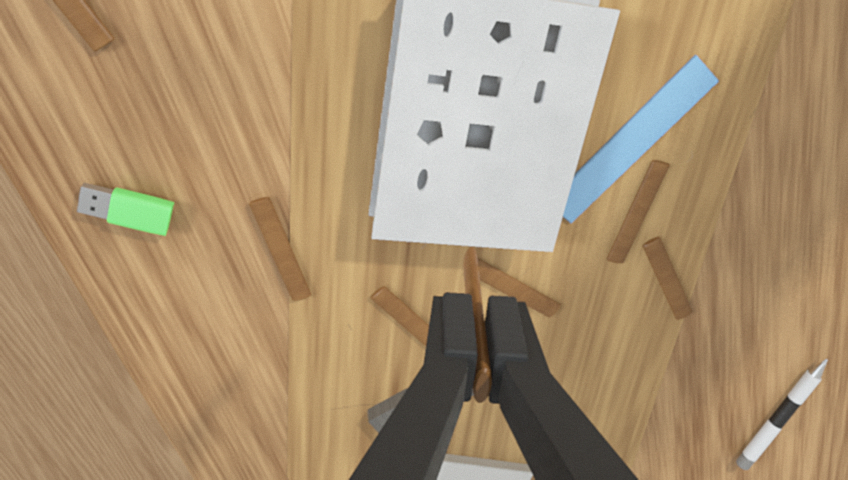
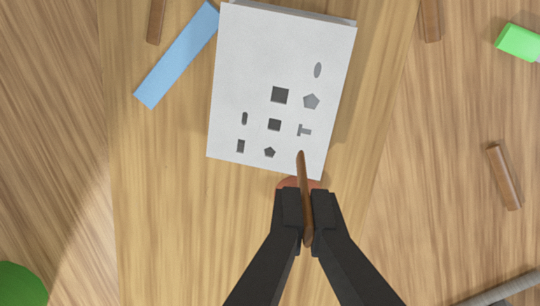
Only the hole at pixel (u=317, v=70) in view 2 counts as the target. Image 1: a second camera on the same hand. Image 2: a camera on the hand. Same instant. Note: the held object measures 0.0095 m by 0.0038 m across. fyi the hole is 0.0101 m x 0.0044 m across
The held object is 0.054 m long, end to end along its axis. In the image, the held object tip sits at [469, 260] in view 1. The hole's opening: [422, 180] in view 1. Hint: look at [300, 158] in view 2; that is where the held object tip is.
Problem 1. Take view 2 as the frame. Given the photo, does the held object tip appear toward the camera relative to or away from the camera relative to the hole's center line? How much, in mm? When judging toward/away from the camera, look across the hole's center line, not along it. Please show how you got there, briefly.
View 2: tip at [300, 158], hole at [317, 70]
View 1: tip at [469, 260], hole at [422, 180]
Let g be the gap along the axis, d the offset away from view 2's camera, and s the offset to the right in view 2
s ≈ 0.2 mm
In view 2 it looks 38.5 mm out along the axis: 0.28 g + 0.96 d = 38.5
In view 1 it looks 25.5 mm out along the axis: 0.43 g - 0.82 d - 0.37 s = 25.5
Solving: g = 87.4 mm, d = 14.6 mm
=> 14.6 mm away
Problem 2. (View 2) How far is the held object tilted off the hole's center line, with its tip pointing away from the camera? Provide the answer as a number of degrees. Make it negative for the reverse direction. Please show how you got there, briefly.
If it were straight, the held object would be seen about 28° from end-on
It's seen about 29° from end-on
Its tail end leans 29 - 28 = 1° away from the camera, so its tip points toward the camera
=> -1
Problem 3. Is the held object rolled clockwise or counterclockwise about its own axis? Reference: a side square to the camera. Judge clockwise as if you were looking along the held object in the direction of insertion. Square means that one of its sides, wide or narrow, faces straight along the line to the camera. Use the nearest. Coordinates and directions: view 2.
Clockwise
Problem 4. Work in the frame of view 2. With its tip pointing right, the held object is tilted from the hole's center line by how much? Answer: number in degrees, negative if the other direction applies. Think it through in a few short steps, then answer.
Tip at [300, 158]
50 mm back along its center line: [307, 231]
If it were straight, that would be at [286, 227]
The difference has a component of 21.6 px right
At about 3.01 px/mm, that's 21.6 / 3.01 = 7.2 mm
Its tail end leans asin(7.2 / 50) = 8° that way, so its tip points left
=> -8
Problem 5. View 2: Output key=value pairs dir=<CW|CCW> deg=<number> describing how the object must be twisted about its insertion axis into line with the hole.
dir=CW deg=5
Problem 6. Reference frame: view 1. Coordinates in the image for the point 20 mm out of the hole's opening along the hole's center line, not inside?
[429, 202]
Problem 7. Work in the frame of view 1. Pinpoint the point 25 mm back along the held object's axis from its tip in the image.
[474, 311]
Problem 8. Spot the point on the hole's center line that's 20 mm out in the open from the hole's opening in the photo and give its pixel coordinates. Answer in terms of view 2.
[315, 80]
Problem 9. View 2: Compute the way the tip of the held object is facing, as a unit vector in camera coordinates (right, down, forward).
[0.01, -0.47, 0.88]
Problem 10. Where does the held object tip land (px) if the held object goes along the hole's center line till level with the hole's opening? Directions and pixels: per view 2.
[313, 93]
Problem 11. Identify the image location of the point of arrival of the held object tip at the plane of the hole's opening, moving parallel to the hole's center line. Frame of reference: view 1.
[427, 146]
